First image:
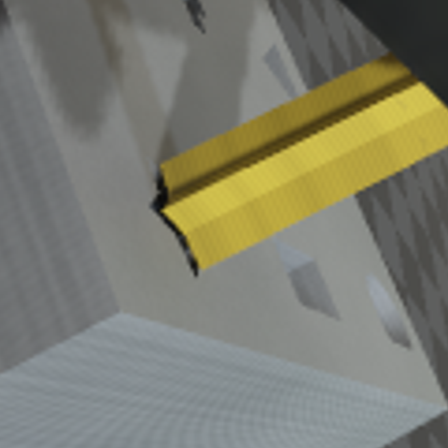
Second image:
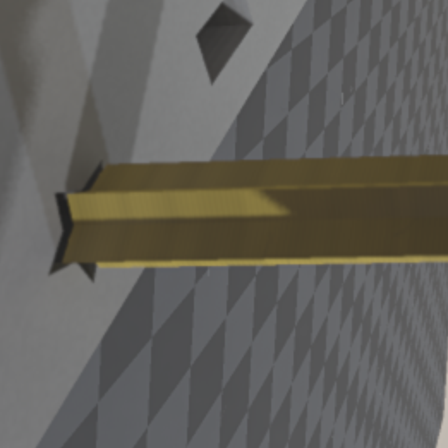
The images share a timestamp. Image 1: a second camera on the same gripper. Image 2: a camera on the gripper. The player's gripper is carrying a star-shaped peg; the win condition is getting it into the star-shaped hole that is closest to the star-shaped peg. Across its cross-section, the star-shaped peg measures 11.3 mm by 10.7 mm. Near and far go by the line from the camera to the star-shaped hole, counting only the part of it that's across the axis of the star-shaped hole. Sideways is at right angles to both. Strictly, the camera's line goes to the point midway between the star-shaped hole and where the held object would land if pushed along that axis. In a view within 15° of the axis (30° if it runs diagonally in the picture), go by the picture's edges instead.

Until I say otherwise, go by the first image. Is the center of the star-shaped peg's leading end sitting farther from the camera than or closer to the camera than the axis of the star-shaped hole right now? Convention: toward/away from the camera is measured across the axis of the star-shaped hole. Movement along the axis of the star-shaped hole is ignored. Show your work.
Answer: The first image: tip at x=186, y=220, star-shaped hole at x=180, y=220
The second image: tip at x=91, y=218, star-shaped hole at x=85, y=224
Let g be the gap along the axis, d the offset away from the first image's camera, and s the offset downward in the first image
s ≈ 0.3 mm
In the first image it looks 0.4 mm out along the axis: 0.97 g + 0.25 d = 0.4
In the second image it looks -0.5 mm across the axis (down is positive): -0.91 d + 0.42 s = -0.5
Solving: g = 0.2 mm, d = 0.7 mm
Answer: farther
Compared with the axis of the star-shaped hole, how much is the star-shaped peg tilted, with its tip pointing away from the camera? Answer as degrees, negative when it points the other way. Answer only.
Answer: 1
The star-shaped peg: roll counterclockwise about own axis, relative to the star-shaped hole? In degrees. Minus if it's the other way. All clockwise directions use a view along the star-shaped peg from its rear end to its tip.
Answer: 2
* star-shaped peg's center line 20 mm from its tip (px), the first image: x=385, y=121
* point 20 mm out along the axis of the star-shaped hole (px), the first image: x=380, y=118
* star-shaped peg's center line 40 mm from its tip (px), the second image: x=439, y=210
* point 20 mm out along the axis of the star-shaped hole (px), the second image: x=258, y=216
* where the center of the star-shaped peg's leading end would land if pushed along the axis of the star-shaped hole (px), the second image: x=89, y=218
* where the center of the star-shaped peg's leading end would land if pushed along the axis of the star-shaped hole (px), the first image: x=183, y=221
